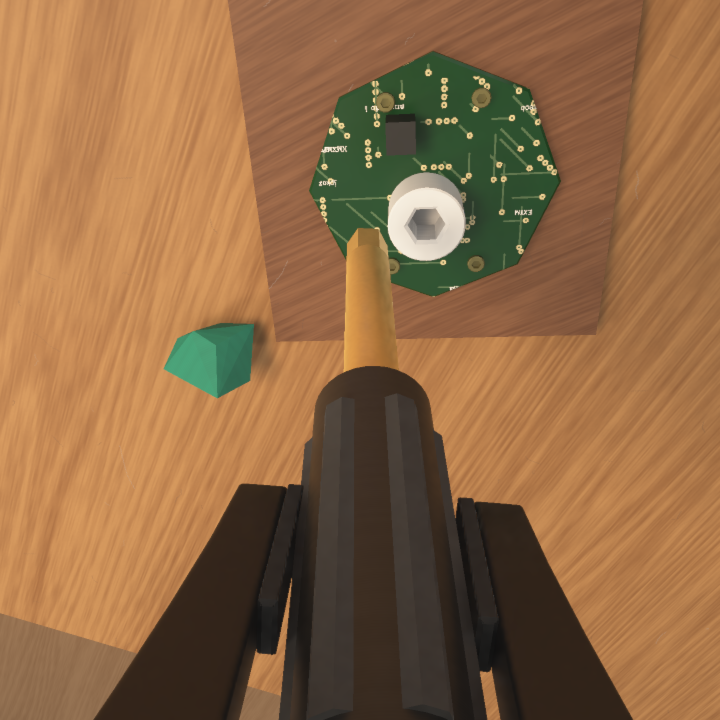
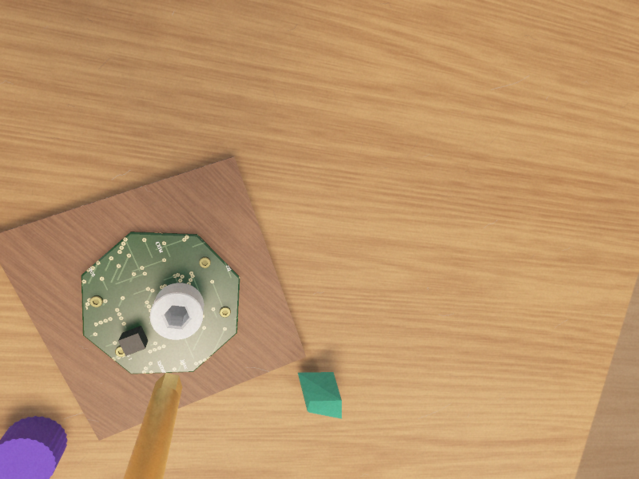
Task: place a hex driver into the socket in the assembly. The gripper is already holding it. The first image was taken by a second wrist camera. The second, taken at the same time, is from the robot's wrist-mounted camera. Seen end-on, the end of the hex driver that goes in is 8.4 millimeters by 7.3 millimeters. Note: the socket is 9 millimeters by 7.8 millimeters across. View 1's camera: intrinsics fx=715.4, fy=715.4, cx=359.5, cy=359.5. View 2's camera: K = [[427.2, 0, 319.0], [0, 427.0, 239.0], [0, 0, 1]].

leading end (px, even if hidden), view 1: x=367, y=243
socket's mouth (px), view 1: x=426, y=225
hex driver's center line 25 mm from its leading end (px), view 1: x=369, y=300
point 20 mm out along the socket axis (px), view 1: x=428, y=262
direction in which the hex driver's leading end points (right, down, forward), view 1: [0.00, -0.54, 0.84]
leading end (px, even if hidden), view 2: x=169, y=383
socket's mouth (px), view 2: x=176, y=316
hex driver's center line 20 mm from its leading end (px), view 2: x=159, y=419
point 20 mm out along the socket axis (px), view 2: x=170, y=341
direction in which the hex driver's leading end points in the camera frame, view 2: [-0.20, -0.17, 0.96]
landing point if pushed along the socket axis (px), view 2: x=175, y=352
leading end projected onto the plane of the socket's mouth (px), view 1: x=371, y=206
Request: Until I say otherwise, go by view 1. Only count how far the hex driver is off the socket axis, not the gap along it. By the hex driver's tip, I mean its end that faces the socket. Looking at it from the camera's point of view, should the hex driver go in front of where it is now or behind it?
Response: behind
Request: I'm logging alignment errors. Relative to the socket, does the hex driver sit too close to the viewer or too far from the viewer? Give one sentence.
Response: It sits too close to the viewer.
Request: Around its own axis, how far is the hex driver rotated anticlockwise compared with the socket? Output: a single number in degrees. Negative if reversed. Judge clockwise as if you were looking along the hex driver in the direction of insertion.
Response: -6
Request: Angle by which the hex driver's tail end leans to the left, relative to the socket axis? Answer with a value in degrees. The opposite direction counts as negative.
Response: -3
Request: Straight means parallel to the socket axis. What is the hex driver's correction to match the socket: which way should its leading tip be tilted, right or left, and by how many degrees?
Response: Right, 3 degrees
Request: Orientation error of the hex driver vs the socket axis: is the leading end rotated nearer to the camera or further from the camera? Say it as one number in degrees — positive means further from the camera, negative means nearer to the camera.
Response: 0
